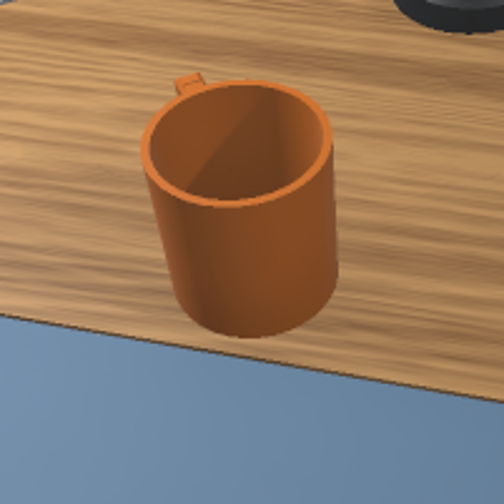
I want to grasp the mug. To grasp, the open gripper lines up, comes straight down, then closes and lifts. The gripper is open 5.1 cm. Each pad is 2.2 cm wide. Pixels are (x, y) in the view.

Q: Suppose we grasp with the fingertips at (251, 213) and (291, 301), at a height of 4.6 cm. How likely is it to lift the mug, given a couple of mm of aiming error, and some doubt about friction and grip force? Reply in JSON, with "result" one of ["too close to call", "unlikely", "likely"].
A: {"result": "likely"}
